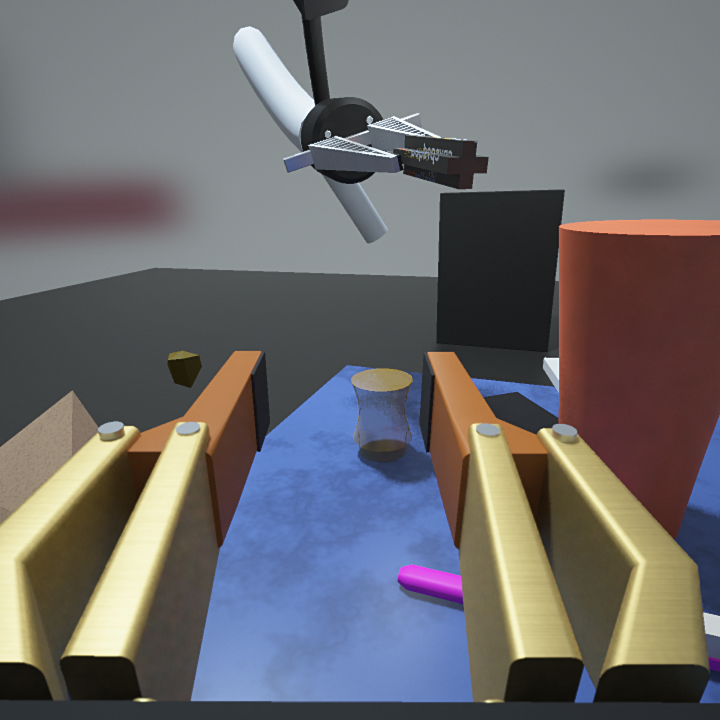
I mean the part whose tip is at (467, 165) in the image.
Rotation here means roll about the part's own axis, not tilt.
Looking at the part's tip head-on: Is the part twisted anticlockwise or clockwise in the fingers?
Clockwise
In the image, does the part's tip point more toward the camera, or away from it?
Toward
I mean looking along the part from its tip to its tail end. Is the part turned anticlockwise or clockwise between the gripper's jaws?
Clockwise
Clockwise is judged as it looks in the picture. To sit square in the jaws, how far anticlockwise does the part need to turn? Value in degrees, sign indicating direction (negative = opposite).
+16
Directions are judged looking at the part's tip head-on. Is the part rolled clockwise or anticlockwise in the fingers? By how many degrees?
Clockwise, 16 deg
